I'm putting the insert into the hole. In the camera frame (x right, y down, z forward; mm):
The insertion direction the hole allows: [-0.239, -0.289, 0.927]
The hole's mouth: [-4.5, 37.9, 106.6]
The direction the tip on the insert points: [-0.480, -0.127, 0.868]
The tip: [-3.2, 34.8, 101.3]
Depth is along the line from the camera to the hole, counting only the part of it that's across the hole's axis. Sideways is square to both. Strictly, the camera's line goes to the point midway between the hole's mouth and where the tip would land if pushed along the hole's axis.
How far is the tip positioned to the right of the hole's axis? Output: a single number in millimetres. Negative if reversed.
1

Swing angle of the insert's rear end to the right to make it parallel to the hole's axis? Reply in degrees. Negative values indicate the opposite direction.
-16.6

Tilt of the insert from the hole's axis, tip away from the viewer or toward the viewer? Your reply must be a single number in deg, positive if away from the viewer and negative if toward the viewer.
4.0

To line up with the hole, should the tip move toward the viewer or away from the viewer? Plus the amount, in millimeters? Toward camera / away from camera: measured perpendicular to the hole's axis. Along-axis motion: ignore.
Away, 4 mm
